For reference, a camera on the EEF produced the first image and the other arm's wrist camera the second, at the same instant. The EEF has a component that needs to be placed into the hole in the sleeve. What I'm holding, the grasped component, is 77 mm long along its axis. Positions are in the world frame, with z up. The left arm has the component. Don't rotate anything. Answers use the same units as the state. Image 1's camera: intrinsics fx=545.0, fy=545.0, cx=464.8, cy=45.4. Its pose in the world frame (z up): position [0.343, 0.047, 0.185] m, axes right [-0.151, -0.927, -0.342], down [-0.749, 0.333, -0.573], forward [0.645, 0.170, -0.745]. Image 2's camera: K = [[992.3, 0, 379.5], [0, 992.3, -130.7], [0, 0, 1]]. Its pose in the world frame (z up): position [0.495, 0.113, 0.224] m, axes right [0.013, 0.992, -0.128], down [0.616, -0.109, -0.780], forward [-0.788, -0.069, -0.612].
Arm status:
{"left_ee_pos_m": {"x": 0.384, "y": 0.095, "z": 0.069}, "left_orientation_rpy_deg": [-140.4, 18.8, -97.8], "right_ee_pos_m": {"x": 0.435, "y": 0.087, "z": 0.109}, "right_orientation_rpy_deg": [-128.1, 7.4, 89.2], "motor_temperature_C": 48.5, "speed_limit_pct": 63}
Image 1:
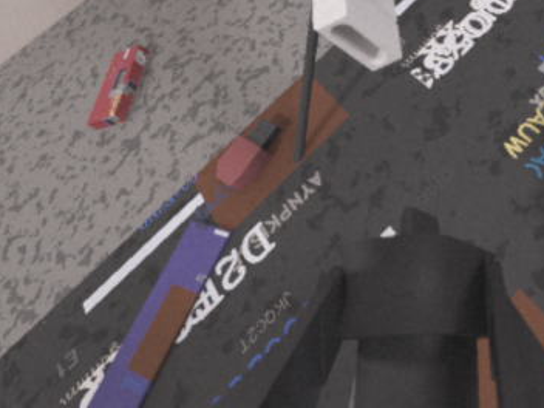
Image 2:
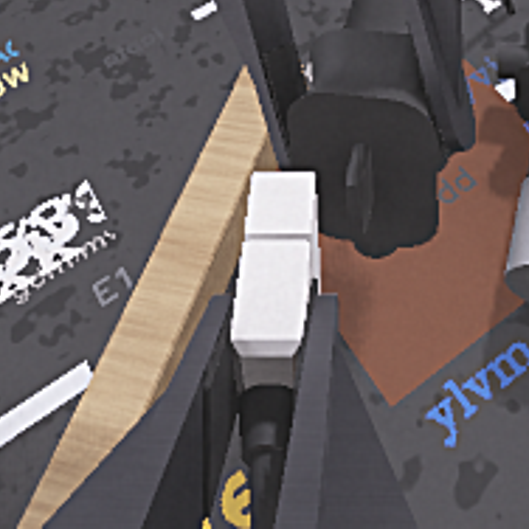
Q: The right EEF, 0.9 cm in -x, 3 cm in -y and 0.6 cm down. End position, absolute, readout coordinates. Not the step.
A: {"x": 0.426, "y": 0.057, "z": 0.103}
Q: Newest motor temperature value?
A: 48.5 C
